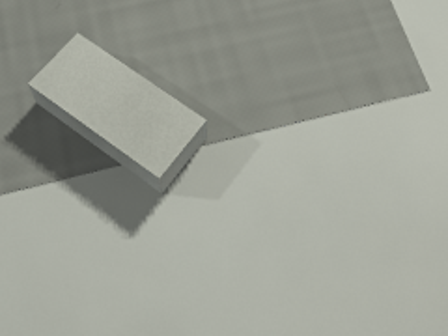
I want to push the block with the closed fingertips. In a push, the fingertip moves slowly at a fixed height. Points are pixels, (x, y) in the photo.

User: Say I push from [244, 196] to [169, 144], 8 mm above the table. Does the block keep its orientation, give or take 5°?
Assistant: Yes
